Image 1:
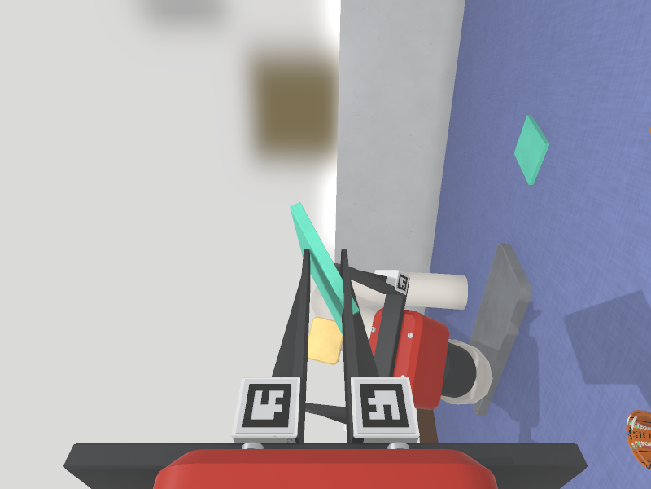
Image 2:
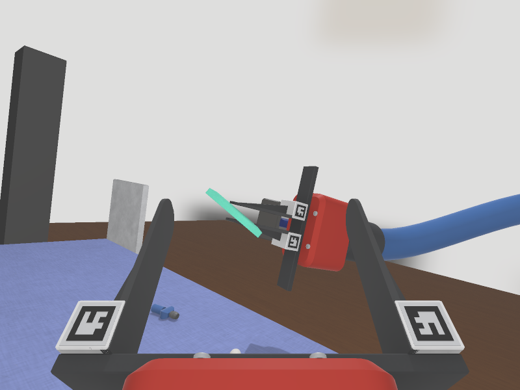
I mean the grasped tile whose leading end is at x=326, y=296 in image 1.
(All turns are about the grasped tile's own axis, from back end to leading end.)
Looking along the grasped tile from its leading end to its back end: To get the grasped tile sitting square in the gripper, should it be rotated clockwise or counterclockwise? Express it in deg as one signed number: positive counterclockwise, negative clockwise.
27
